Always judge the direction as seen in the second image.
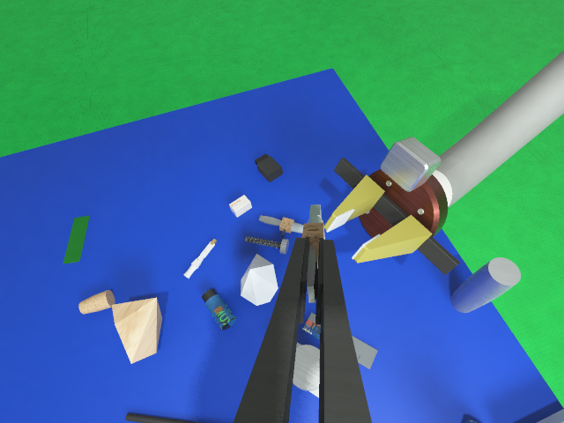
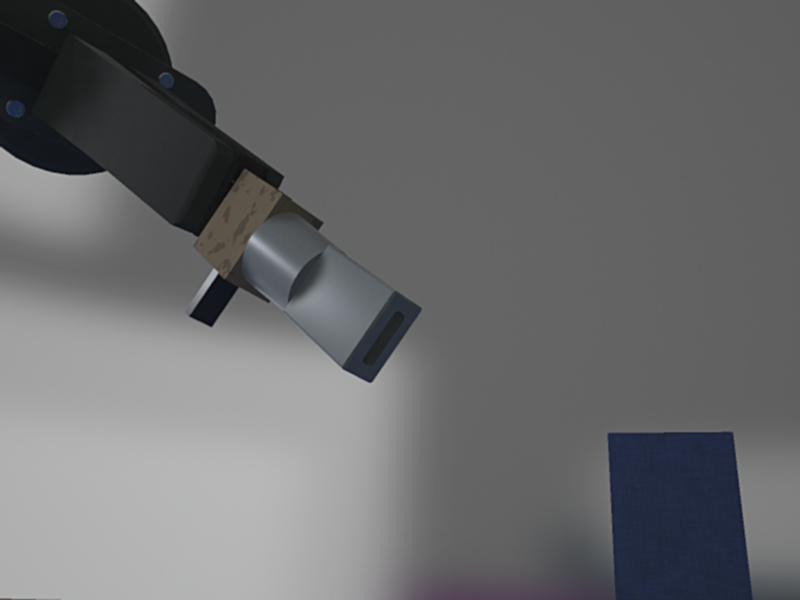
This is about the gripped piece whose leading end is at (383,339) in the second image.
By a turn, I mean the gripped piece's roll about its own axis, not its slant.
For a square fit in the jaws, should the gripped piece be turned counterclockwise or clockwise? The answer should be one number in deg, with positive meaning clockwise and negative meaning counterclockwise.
-7
